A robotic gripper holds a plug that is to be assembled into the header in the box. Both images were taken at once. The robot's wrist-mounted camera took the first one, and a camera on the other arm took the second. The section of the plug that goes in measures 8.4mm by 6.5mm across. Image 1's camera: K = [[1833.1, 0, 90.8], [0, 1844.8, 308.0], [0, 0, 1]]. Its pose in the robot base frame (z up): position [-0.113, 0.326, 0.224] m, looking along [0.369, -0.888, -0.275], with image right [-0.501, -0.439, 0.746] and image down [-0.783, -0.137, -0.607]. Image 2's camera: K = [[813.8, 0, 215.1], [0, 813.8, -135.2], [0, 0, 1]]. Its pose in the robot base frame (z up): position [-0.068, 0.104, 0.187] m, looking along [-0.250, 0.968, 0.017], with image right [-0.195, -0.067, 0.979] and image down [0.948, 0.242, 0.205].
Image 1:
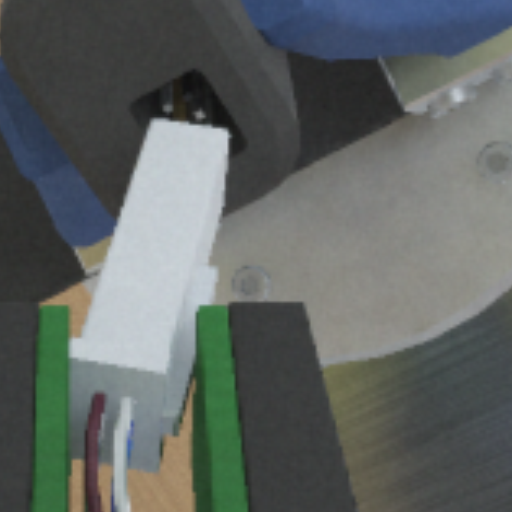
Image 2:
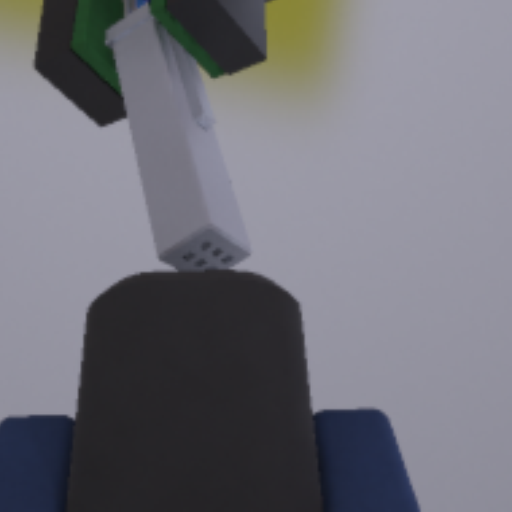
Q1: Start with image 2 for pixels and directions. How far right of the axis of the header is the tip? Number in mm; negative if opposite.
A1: -0.3
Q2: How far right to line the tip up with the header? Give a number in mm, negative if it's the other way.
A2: 0.3
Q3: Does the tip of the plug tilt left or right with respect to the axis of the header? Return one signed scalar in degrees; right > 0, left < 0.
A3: 13
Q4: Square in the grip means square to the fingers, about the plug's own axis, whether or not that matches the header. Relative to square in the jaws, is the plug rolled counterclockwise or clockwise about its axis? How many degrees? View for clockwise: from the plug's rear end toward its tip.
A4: 2° clockwise
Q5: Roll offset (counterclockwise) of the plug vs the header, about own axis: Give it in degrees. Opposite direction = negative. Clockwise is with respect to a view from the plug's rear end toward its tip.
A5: -34
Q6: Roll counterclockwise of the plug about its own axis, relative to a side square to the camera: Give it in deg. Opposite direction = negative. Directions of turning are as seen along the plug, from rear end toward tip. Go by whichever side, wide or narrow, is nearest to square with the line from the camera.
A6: -26
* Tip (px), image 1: (187, 163)
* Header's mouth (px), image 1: (188, 126)
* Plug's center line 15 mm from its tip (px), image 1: (153, 280)
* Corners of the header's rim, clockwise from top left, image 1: (125, 105), (198, 65), (251, 147), (179, 185)
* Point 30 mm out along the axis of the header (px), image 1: (202, 333)
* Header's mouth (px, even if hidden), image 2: (211, 320)
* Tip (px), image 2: (206, 257)
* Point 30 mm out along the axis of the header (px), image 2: (206, 66)
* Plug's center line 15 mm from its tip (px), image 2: (173, 132)
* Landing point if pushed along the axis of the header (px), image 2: (207, 321)
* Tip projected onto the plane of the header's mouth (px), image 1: (185, 127)
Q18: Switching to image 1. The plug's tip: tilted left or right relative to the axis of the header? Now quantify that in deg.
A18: 12° right
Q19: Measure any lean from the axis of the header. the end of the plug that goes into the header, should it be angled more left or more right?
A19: left
